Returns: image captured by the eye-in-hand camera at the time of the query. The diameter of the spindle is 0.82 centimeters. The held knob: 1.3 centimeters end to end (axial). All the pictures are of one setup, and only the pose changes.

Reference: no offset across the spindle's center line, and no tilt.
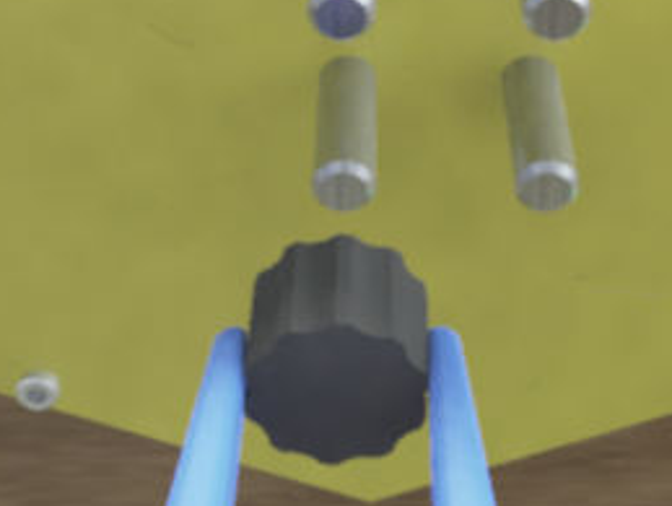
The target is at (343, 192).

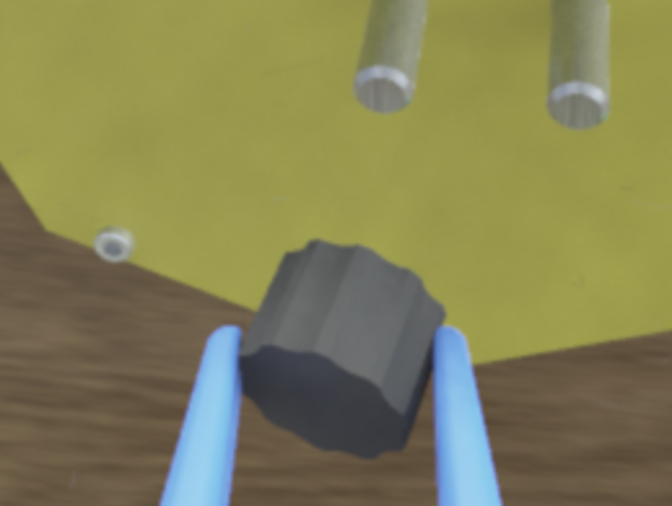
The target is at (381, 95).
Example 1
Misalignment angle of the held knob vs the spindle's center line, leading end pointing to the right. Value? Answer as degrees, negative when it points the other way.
11
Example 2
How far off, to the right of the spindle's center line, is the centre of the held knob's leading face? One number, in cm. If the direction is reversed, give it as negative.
0.21
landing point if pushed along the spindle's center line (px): (396, 104)

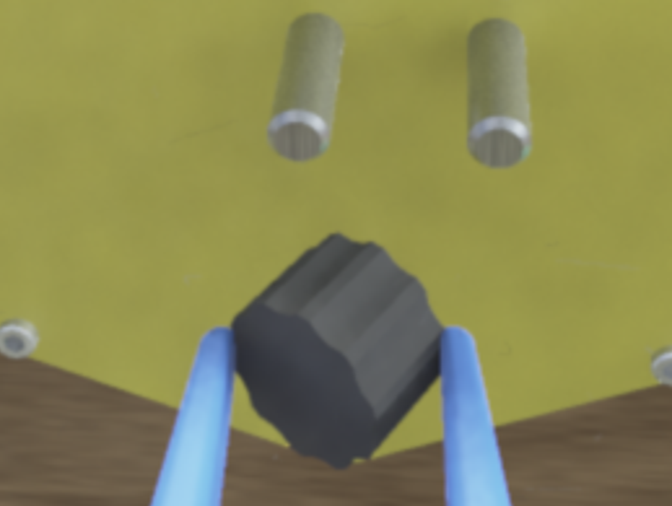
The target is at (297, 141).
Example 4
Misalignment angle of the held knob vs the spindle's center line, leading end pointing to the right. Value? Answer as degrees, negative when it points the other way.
32
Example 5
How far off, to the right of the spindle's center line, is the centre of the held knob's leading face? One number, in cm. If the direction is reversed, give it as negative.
1.15
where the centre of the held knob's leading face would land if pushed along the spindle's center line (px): (383, 173)

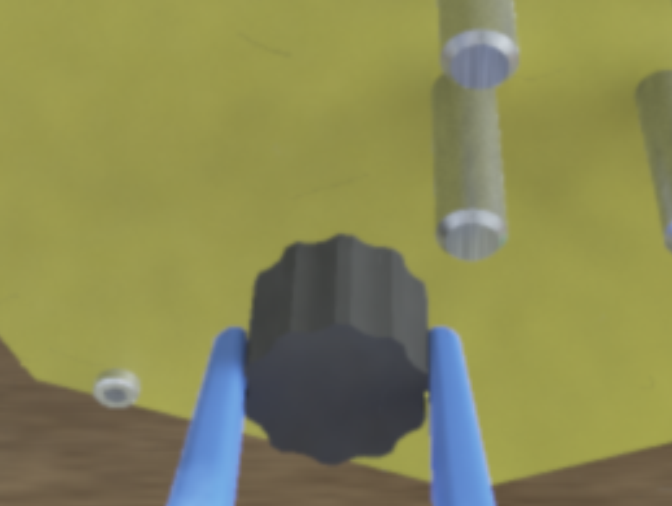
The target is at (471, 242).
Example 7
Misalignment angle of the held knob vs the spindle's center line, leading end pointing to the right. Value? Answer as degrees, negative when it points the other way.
-1
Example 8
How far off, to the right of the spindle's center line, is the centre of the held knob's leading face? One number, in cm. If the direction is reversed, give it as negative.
-1.50
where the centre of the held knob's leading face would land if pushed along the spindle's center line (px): (339, 289)

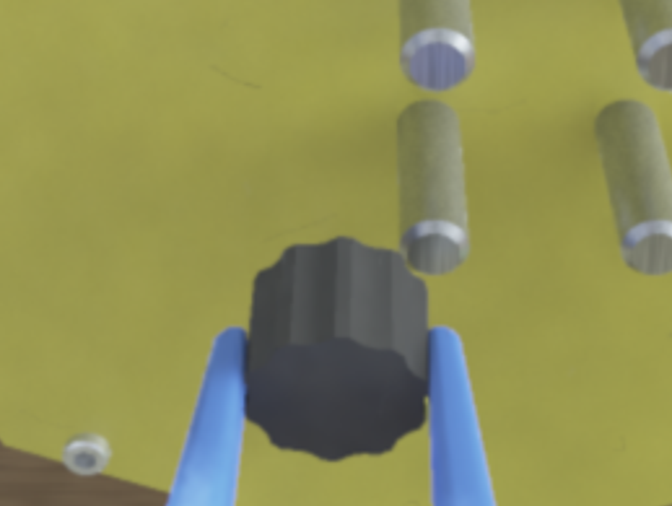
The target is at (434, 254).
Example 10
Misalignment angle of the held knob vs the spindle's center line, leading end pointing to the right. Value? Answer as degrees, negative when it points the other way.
0
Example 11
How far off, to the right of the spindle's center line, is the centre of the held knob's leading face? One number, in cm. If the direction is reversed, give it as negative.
-1.09
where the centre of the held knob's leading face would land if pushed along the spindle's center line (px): (340, 275)

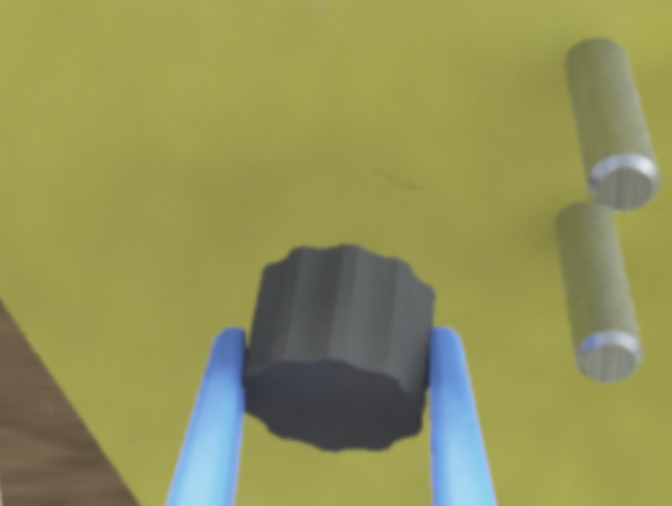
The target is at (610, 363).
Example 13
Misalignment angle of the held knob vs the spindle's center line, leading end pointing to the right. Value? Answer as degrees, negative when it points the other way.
8
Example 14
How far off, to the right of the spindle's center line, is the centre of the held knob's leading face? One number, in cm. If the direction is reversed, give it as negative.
-2.97
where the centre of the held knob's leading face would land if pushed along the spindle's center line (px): (348, 273)
